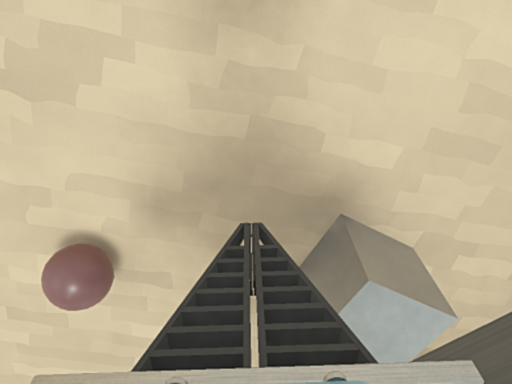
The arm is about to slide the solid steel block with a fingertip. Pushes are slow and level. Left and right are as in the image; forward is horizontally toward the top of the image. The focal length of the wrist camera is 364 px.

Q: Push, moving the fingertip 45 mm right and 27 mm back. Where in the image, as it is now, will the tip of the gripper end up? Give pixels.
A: (352, 278)

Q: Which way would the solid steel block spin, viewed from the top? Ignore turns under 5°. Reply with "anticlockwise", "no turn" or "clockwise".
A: clockwise
